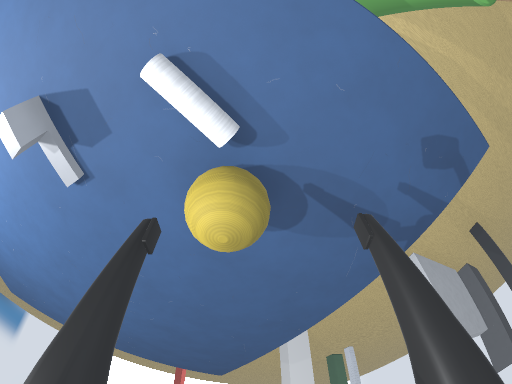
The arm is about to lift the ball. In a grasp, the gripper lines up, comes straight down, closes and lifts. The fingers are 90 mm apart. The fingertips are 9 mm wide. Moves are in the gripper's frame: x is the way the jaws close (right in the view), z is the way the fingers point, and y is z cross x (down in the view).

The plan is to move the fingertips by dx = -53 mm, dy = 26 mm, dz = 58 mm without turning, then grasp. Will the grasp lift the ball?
No

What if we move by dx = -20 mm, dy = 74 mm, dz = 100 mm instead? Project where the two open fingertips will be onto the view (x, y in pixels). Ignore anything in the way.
(191, 214) and (283, 213)

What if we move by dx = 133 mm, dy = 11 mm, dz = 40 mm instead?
(388, 190) and (468, 188)

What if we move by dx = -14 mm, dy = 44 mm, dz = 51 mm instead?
(178, 223) and (300, 221)

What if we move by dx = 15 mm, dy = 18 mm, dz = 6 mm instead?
(199, 242) and (369, 236)

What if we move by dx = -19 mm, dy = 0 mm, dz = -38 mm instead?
(91, 286) and (337, 295)

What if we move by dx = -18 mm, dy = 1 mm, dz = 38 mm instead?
(153, 184) and (303, 180)

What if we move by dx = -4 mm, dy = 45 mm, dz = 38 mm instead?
(187, 237) and (316, 234)

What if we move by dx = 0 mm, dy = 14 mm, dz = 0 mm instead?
(167, 245) and (348, 241)
